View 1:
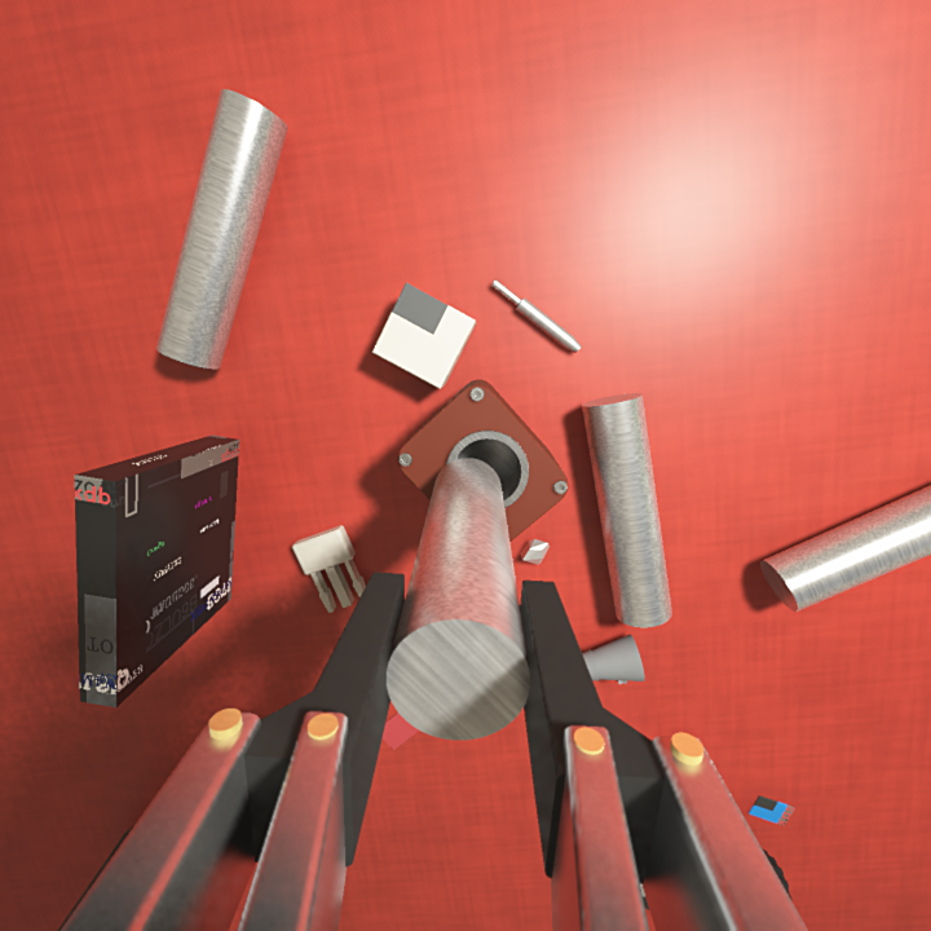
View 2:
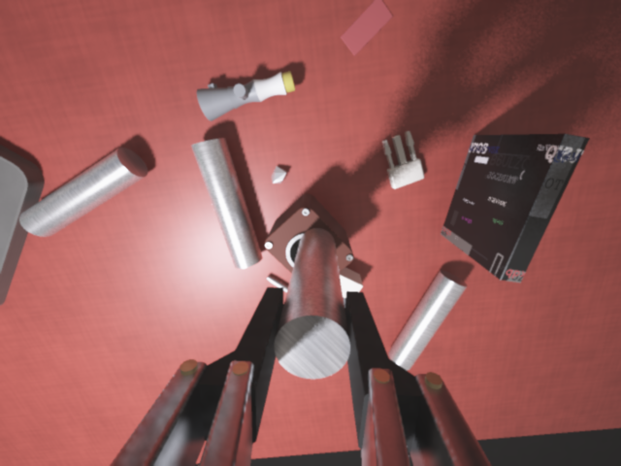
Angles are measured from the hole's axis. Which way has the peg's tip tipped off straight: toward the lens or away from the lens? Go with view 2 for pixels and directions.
Away from the lens, by 3°.
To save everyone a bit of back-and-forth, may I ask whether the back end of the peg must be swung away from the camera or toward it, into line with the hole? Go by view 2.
Away
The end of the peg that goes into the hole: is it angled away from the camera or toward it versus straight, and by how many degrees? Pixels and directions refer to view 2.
Away from the camera, 3°
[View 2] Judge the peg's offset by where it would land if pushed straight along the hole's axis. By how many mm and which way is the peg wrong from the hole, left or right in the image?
8.6 mm right
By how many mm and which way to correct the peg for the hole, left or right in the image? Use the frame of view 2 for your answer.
8.6 mm left
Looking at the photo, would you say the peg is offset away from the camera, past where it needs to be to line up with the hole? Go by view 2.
No
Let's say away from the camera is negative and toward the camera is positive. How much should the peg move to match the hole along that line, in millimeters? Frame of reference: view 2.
-8.7 mm
